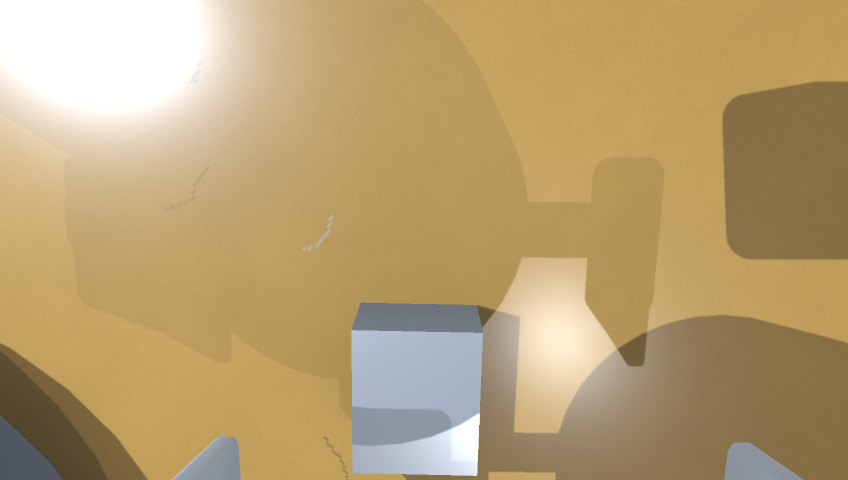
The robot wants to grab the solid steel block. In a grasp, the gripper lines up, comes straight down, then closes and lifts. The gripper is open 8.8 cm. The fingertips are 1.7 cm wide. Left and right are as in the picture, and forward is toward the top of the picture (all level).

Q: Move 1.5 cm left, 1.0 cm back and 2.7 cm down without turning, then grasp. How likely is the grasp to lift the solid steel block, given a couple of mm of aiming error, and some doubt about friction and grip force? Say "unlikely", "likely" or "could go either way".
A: likely
